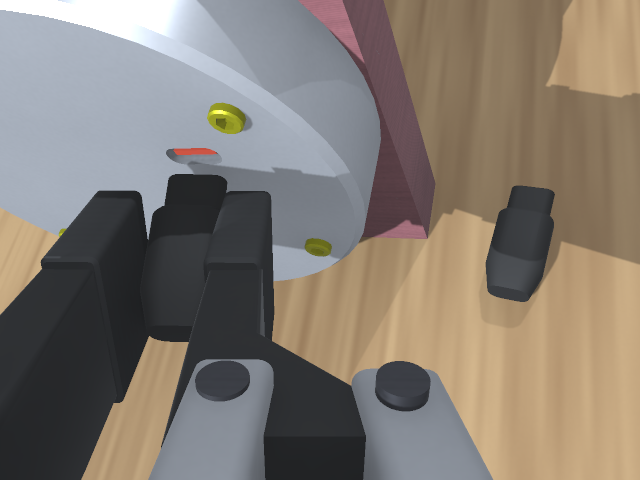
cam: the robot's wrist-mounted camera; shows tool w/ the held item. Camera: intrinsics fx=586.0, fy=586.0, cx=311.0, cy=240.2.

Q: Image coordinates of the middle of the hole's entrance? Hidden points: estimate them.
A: [193, 156]

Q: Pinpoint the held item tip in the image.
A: [198, 180]

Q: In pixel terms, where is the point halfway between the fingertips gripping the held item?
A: [190, 256]

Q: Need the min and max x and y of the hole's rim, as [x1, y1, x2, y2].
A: [165, 147, 222, 164]

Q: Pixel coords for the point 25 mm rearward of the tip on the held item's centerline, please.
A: [180, 317]

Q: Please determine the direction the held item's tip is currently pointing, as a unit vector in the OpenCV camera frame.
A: [0.01, -0.87, 0.49]

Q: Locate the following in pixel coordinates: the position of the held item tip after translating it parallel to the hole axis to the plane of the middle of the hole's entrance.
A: [202, 167]

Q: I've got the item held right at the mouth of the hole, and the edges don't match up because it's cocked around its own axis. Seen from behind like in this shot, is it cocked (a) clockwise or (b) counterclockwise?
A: a

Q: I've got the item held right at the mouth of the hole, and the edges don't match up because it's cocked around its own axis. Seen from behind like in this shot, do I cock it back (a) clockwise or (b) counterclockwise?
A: b

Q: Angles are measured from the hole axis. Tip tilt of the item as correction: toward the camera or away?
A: As correction, the tip should be tilted 8° toward the camera.

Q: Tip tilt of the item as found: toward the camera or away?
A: As found, the tip is tilted 8° away from the camera.

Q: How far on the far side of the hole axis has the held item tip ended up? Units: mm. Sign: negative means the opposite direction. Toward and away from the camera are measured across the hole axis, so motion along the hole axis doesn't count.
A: 2.5

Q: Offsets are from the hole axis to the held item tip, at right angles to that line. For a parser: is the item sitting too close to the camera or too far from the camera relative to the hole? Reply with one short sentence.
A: It is too far from the camera.

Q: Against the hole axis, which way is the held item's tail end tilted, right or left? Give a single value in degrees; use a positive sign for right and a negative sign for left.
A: 9

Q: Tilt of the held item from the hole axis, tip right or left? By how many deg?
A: Left, 9 degrees

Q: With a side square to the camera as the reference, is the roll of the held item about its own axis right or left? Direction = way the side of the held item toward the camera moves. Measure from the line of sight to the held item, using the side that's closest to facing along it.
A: Left
